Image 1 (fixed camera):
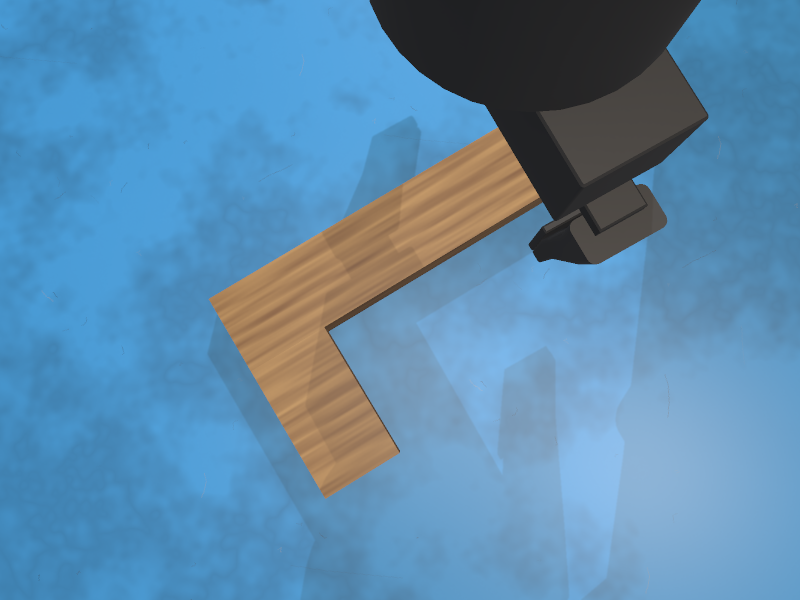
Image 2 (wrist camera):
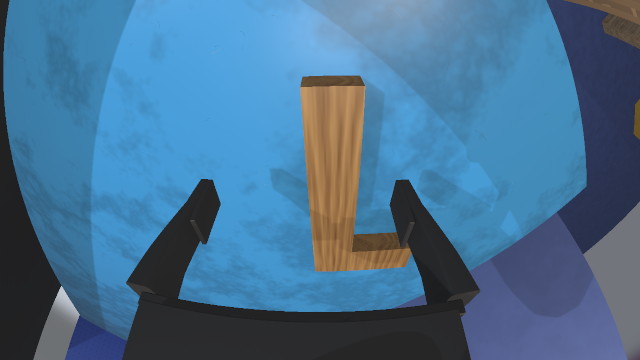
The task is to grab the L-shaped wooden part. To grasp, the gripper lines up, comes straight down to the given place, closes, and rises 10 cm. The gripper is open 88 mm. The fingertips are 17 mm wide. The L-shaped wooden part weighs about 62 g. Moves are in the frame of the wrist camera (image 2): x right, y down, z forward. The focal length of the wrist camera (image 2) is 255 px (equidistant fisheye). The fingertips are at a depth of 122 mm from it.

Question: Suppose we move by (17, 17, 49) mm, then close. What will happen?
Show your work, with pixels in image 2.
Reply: Open fingertips: (269, 213) and (396, 212)
Their height above the table: 9 mm
Way in: clear.
The fingers overlap it by 8 mm from their tips.
Width at the pads: 29 mm
Once gripped, the pads press on it head-on.
Weight: about 62 g
Center of mass: (346, 215), 10 mm horizontally from the middle of where it's gripped
The pads can hold that.
Answer: It's held firmly, and lifts cleanly.
